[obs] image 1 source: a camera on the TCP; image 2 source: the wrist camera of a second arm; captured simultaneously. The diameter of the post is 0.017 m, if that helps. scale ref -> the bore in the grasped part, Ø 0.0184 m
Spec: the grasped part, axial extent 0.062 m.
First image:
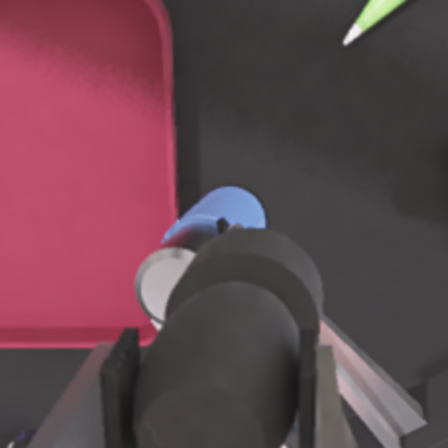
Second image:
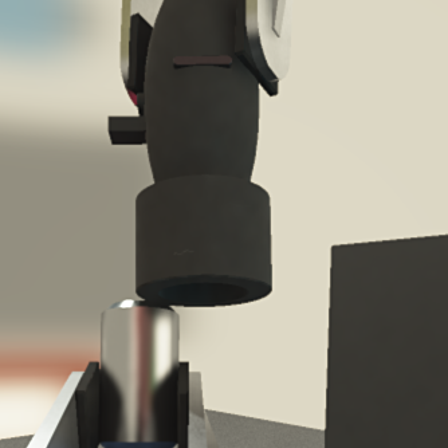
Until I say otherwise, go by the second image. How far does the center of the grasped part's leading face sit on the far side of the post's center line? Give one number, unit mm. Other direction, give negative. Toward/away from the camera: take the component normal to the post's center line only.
-8.8
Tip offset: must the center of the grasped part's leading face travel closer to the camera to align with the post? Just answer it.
no
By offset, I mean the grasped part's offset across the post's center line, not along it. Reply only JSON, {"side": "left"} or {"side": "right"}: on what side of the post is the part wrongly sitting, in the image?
{"side": "right"}
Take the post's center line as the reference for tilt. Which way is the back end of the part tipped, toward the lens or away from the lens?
Toward the lens
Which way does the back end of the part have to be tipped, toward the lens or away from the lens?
Away from the lens
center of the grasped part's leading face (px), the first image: (252, 295)
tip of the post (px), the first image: (174, 291)
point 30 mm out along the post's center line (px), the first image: (136, 338)
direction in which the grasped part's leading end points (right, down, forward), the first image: [0.07, -0.36, 0.93]
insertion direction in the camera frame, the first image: [0.08, -0.32, 0.94]
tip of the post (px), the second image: (140, 308)
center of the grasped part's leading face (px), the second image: (203, 293)
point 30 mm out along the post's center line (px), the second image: (142, 178)
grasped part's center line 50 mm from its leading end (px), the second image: (201, 62)
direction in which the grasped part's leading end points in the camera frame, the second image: [0.01, 1.00, -0.09]
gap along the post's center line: 0.9 mm
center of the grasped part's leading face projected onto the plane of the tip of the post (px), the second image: (203, 298)
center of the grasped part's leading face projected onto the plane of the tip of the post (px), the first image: (253, 294)
